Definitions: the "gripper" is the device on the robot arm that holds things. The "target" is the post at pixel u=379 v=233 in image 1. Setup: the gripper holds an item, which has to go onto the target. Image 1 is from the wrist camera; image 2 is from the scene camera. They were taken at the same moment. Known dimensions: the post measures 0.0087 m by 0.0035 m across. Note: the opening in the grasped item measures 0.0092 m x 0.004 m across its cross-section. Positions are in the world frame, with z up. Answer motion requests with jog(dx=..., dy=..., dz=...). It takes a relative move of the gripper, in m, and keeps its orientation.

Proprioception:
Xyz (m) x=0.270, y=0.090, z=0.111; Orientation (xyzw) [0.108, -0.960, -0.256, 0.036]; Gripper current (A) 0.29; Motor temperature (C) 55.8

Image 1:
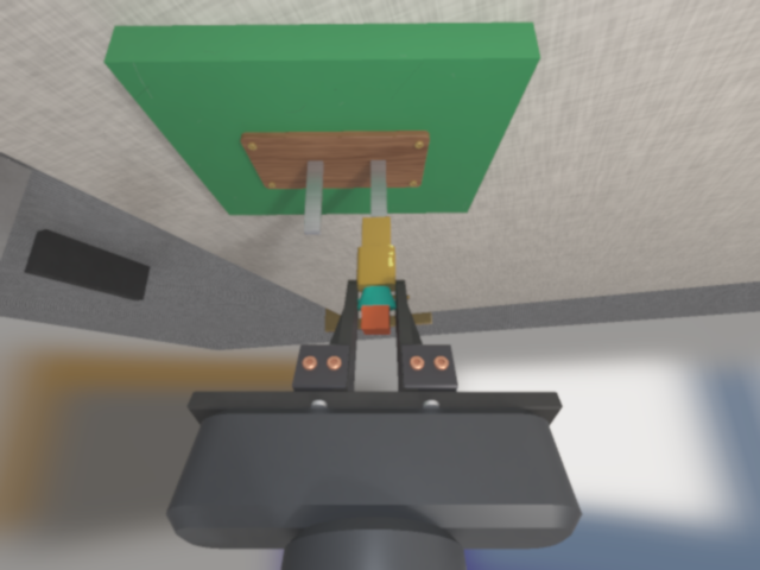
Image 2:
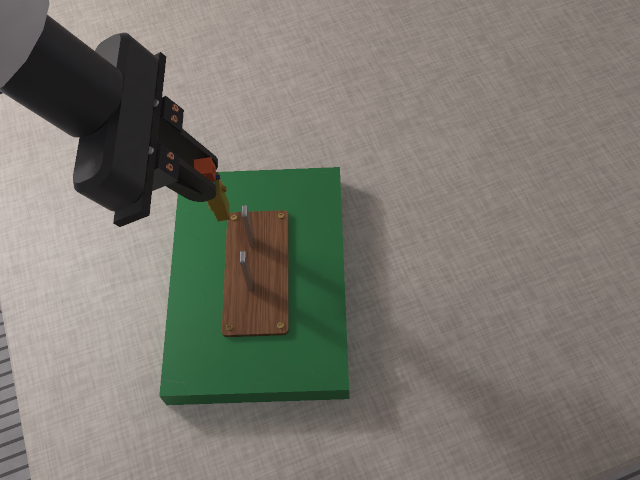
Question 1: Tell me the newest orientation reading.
[0.108, -0.960, -0.256, 0.036]

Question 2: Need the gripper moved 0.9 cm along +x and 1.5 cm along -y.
jog(dx=0.009, dy=-0.015, dz=0.000)
